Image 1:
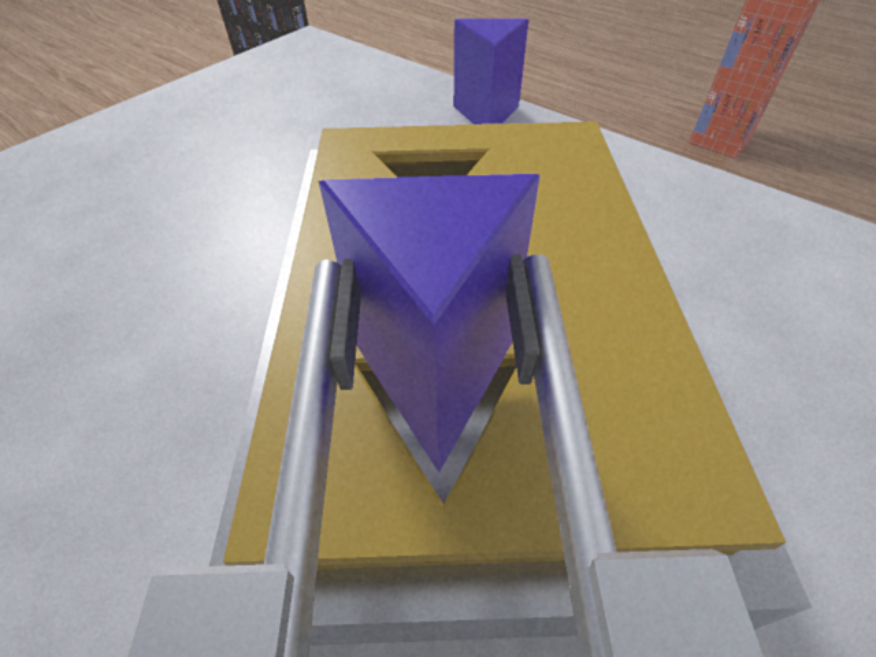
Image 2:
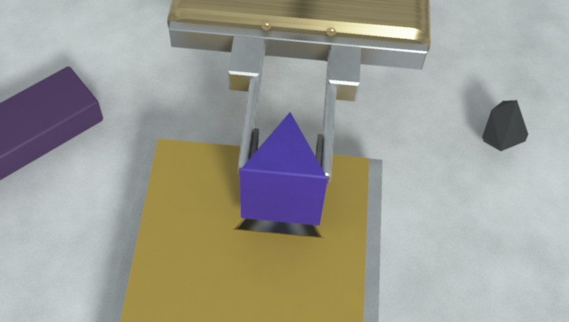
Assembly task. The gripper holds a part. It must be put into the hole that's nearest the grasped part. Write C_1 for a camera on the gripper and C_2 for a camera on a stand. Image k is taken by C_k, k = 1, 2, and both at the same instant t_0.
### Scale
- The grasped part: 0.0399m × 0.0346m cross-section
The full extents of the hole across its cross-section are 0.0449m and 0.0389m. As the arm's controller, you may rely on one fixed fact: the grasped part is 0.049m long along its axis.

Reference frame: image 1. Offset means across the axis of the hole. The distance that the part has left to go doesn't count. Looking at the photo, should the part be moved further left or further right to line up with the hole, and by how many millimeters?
Further right, 1 mm

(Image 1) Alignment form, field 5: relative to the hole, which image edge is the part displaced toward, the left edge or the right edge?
Left edge
